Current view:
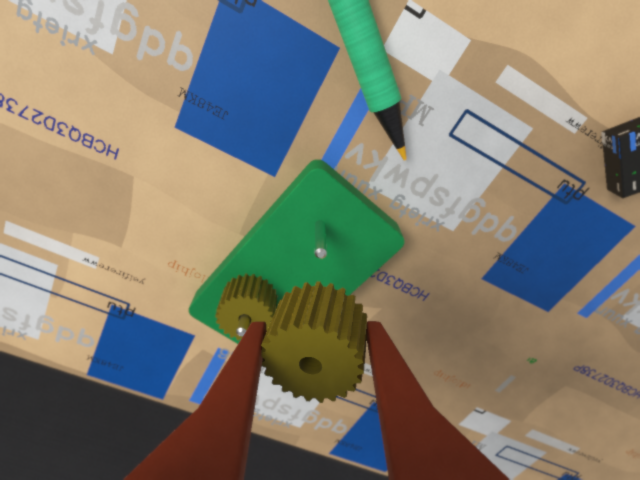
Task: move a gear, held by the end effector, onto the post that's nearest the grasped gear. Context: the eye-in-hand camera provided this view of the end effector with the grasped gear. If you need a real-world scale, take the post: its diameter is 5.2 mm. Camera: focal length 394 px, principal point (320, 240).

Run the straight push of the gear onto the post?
Not yet. Tilt the gear's back end 10 deg to the right, pivoting on its leading end. Shift the gear 3.7 mm further from the camera. Then slide it straight on.
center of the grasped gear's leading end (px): (321, 319)
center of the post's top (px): (320, 254)
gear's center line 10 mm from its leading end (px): (316, 341)
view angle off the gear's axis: 41 deg
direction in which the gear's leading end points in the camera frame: [0.16, -0.47, 0.87]
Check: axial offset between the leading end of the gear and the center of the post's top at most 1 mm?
no
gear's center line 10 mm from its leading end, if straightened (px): (322, 342)
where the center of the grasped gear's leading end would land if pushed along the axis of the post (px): (320, 247)
